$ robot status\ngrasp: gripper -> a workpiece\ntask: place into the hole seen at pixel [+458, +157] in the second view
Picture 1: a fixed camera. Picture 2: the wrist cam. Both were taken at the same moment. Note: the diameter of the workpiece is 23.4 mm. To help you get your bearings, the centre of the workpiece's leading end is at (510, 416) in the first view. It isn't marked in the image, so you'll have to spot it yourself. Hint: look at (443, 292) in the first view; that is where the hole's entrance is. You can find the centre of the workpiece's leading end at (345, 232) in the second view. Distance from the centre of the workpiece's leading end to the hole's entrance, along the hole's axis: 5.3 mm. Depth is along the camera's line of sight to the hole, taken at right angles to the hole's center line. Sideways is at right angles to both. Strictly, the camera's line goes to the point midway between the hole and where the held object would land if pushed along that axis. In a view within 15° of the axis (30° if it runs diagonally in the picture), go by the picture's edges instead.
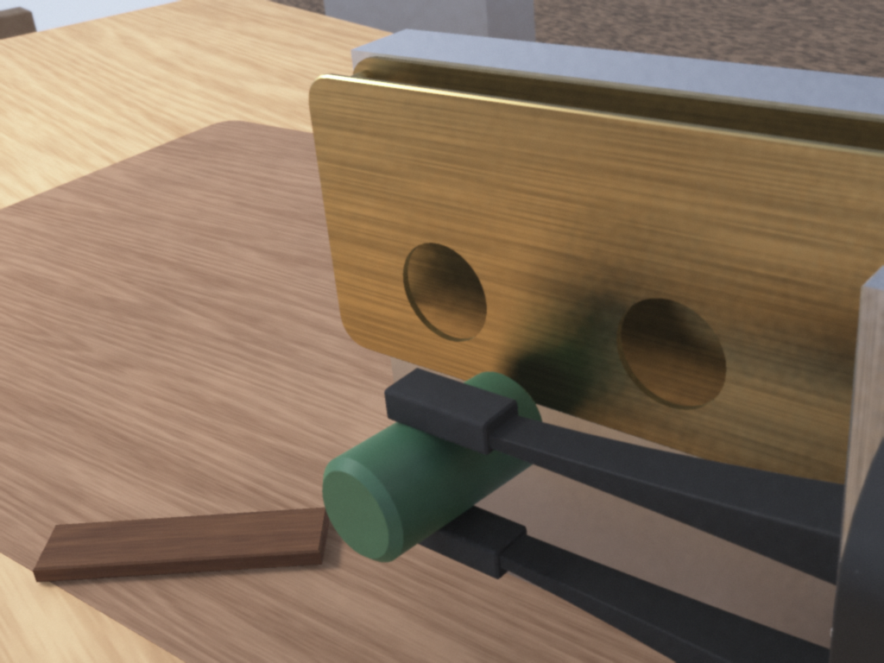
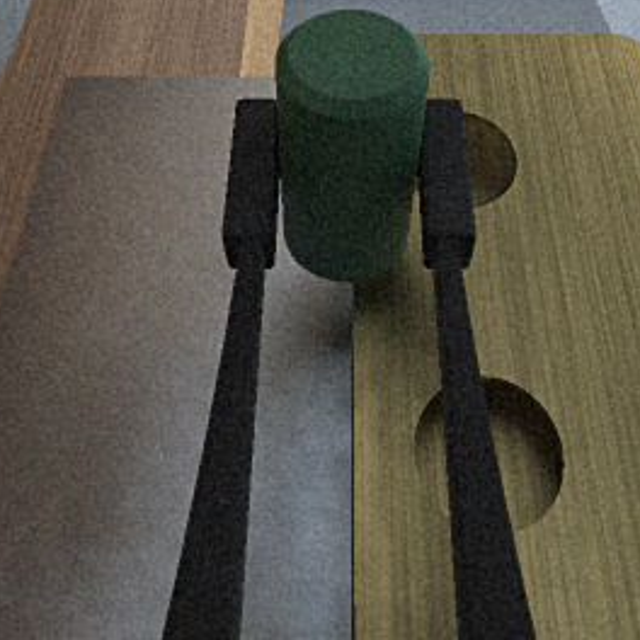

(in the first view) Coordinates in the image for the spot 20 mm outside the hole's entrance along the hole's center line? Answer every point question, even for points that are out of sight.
(385, 329)

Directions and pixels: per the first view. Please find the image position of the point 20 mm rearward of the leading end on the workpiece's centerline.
(448, 455)

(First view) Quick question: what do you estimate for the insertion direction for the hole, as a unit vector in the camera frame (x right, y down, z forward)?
[0.63, -0.41, 0.66]

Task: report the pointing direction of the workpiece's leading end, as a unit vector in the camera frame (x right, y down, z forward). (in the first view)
[0.69, -0.37, 0.62]

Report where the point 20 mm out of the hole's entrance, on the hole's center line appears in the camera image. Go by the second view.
(468, 97)

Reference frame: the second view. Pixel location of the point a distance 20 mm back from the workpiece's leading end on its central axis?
(348, 165)

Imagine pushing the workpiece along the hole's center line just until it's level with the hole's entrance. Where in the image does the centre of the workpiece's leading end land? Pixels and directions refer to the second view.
(345, 246)

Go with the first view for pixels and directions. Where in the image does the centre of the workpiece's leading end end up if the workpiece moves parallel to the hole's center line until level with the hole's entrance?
(524, 405)

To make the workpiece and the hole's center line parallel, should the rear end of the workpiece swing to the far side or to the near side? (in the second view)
near side

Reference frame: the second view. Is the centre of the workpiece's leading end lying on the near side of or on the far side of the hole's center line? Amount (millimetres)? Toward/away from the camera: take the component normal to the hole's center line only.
23.4 mm to the near side

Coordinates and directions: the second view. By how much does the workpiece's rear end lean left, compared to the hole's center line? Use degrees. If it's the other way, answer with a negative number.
-1

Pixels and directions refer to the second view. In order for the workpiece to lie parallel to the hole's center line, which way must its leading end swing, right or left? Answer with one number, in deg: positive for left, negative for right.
-1

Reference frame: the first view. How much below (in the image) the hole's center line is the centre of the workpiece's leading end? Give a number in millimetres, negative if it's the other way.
31.2
